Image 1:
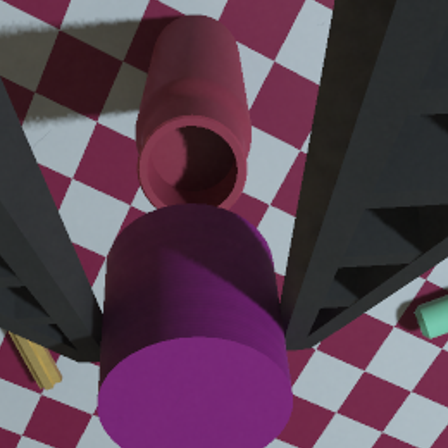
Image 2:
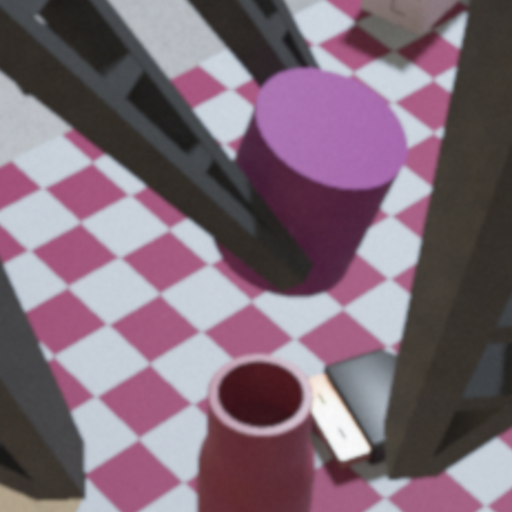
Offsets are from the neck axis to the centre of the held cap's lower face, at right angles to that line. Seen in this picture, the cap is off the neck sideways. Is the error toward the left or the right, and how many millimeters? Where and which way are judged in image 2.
Toward the right, 2 mm
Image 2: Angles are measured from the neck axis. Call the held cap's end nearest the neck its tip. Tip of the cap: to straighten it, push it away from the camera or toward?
Toward
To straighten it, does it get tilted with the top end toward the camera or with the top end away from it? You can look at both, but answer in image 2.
Top away
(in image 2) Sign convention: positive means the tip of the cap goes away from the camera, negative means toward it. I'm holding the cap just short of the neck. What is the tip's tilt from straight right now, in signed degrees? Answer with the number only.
3
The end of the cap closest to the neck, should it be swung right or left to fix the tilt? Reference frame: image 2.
It should be swung right.
